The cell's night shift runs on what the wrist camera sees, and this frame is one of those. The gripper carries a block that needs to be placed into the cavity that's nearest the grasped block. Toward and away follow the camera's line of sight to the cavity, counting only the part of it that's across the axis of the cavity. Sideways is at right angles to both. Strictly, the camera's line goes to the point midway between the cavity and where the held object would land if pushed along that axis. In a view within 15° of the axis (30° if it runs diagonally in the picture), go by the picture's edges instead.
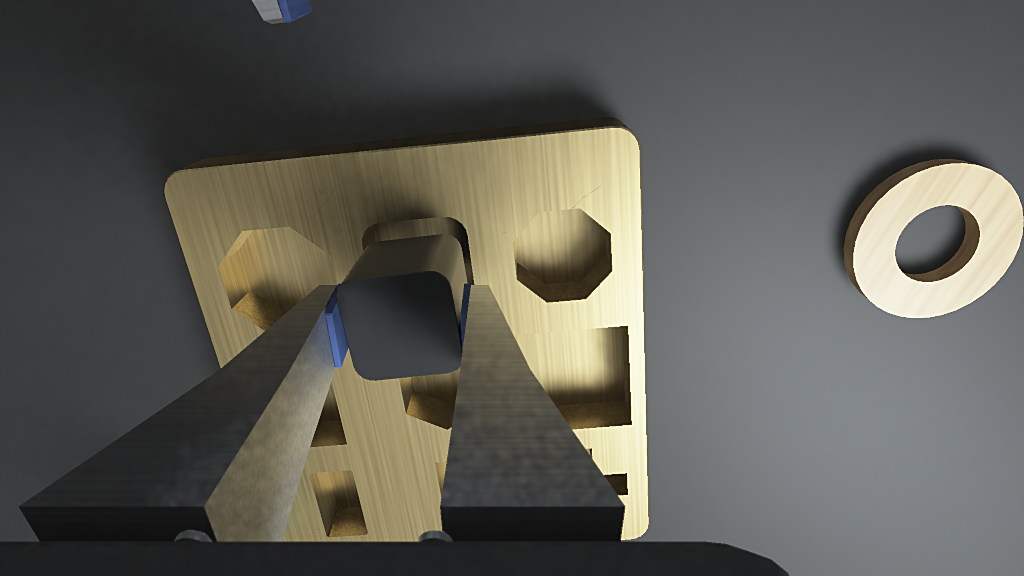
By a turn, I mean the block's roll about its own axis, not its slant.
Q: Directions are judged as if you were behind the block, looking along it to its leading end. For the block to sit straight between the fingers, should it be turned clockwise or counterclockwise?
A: Clockwise

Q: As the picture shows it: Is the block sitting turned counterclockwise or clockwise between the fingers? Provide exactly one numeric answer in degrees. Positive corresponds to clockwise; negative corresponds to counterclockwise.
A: -7

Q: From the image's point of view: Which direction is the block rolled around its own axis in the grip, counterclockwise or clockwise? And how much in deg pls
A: Counterclockwise, 7 degrees

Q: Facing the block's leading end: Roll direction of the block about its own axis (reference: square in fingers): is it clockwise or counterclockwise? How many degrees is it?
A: Clockwise, 7 degrees
